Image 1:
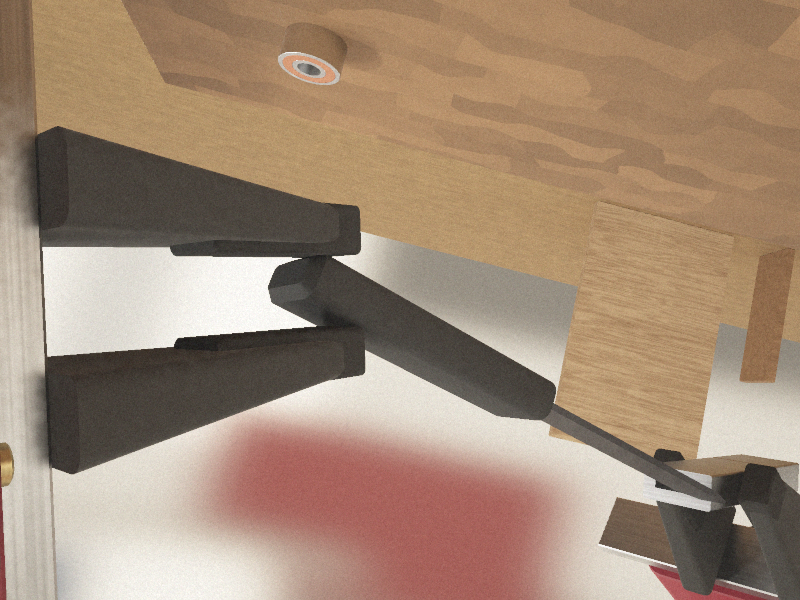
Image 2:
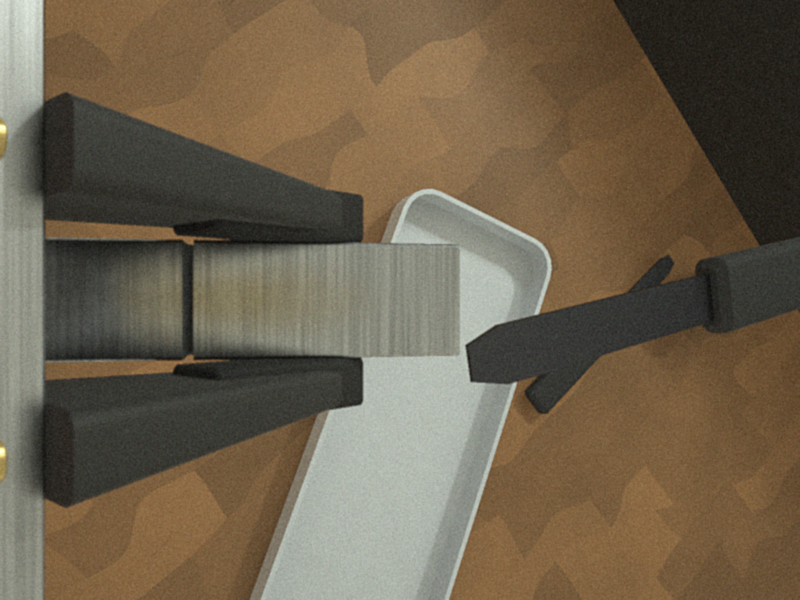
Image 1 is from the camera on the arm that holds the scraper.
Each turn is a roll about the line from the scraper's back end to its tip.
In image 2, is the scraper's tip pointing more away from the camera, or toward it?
toward
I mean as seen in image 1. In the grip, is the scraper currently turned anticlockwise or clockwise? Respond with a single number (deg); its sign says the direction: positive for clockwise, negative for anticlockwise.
-4
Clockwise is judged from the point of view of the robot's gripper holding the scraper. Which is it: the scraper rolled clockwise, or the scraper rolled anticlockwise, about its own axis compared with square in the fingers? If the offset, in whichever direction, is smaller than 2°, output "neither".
anticlockwise
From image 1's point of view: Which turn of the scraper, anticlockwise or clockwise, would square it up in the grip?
clockwise
